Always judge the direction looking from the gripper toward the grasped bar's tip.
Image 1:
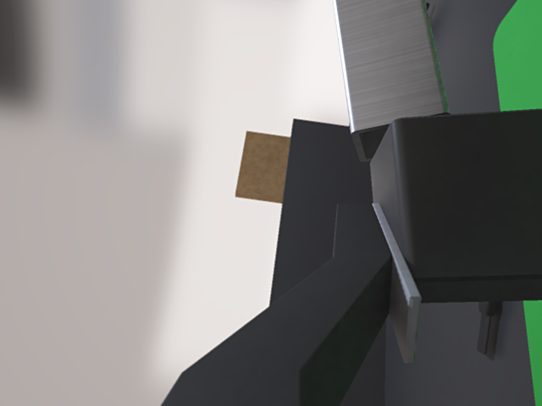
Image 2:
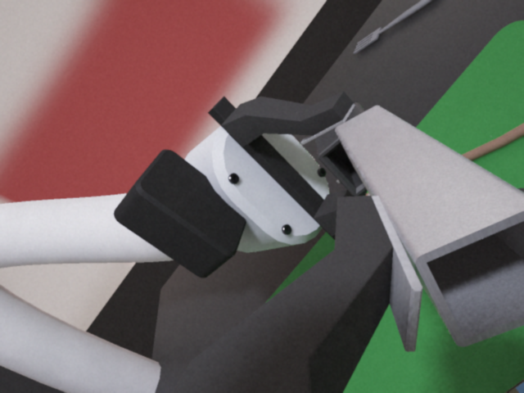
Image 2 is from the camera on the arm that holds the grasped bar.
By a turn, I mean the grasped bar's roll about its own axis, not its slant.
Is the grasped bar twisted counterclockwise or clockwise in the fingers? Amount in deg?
26° counterclockwise
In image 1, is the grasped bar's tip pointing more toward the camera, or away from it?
toward
